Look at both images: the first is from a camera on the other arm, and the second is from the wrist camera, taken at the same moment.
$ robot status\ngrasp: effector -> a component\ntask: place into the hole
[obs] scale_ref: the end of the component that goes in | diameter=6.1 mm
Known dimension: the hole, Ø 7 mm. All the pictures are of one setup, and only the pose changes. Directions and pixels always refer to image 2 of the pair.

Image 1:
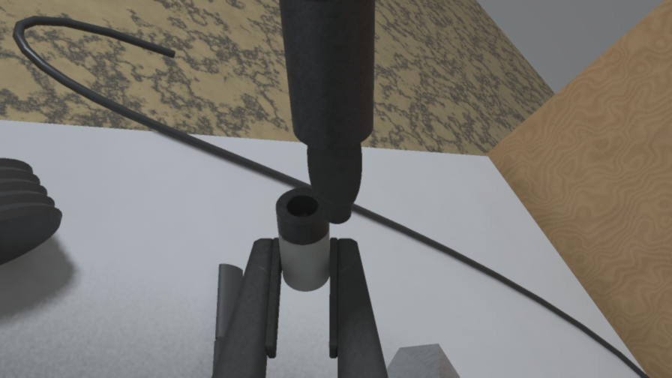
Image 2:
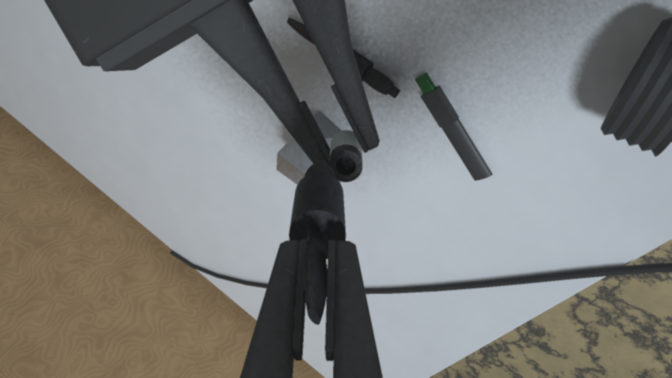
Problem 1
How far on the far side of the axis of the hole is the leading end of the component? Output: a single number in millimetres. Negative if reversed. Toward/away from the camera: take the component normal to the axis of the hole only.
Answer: 0.7

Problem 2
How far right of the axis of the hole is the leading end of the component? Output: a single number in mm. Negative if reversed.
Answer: -8.7

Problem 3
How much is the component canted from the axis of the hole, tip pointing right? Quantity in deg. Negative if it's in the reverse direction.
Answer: -2
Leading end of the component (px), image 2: (320, 167)
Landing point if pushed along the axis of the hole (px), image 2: (320, 166)
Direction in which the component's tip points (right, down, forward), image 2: [-0.01, -0.40, 0.92]

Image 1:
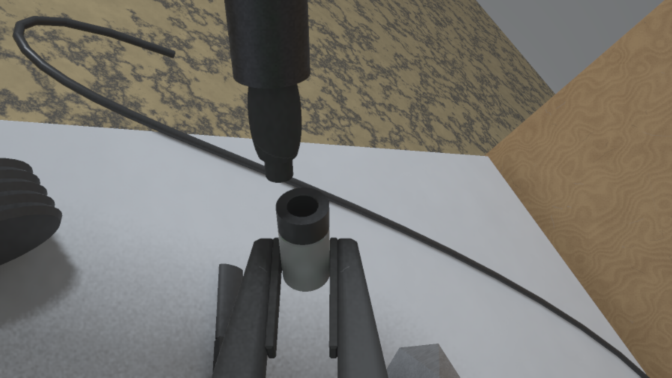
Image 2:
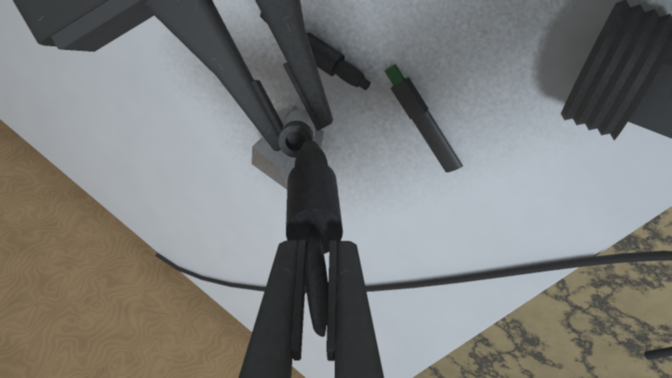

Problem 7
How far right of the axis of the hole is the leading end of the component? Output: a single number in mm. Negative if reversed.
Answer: 5.5

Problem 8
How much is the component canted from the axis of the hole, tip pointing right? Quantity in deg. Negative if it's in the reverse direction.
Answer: -7
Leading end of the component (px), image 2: (310, 148)
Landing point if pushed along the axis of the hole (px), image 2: (311, 142)
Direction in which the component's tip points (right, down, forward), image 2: [-0.06, -0.51, 0.86]
